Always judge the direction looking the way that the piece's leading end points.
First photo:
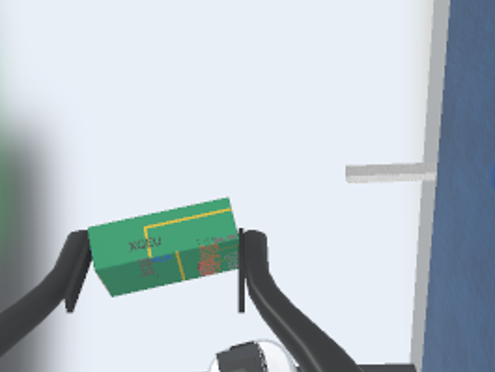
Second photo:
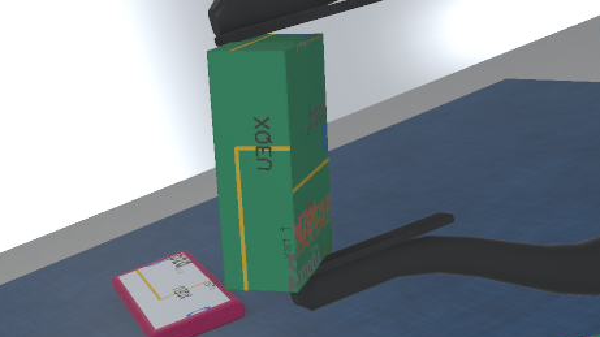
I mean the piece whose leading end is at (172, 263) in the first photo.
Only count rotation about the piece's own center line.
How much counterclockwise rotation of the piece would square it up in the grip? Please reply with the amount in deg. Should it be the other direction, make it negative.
-13
